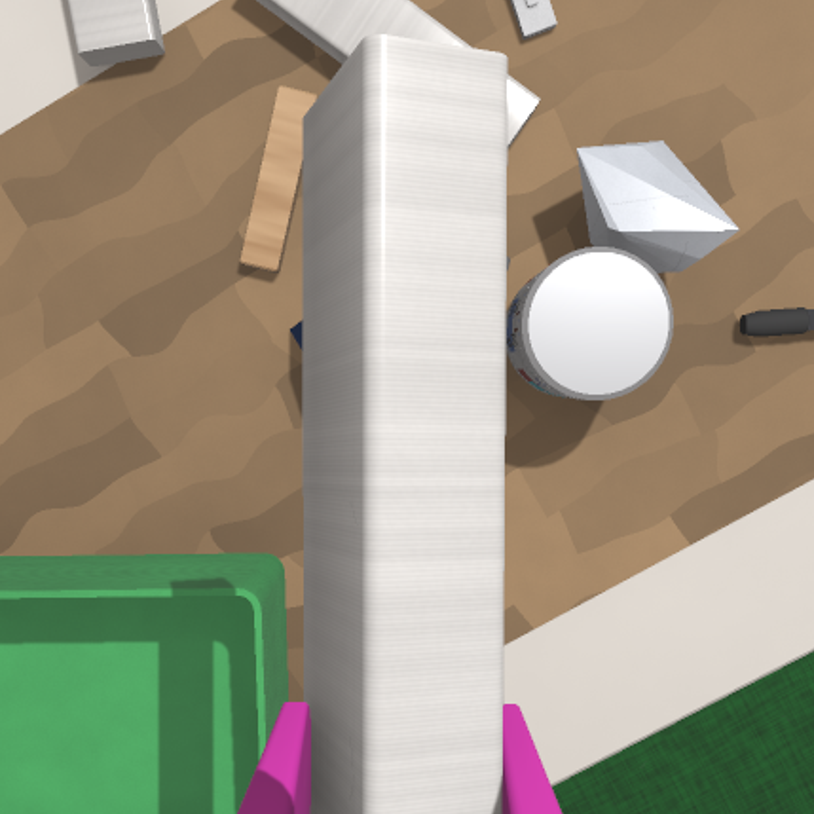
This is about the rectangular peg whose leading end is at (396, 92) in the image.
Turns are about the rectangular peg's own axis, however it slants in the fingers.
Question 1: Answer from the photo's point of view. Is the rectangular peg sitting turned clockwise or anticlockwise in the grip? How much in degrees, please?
Clockwise, 20°

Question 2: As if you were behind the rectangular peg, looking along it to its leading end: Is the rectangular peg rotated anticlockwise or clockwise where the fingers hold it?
Clockwise

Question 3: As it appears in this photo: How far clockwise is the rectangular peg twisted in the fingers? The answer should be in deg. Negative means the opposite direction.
20

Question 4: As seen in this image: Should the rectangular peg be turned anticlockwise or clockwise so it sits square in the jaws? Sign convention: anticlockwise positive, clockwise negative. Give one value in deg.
20
